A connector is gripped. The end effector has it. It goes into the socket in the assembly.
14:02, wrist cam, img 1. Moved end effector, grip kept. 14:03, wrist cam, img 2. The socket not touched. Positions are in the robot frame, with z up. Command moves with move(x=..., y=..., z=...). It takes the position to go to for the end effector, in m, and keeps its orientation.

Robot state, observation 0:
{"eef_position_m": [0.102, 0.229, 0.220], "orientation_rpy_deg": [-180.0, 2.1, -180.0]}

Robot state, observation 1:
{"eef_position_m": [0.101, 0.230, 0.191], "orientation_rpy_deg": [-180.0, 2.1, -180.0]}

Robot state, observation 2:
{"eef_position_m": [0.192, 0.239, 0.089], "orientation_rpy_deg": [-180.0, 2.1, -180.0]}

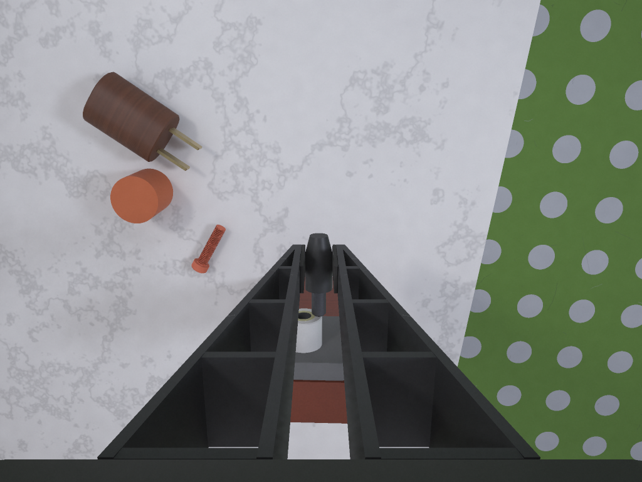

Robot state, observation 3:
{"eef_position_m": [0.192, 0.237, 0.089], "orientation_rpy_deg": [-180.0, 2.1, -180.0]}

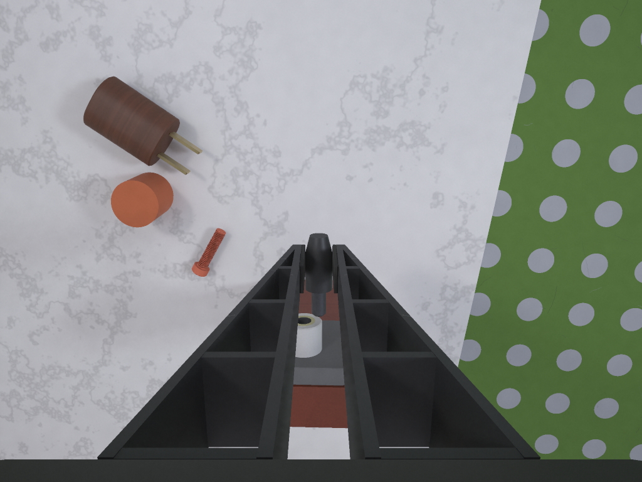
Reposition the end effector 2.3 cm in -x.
move(x=0.169, y=0.237, z=0.089)
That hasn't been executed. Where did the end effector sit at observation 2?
[0.192, 0.239, 0.089]
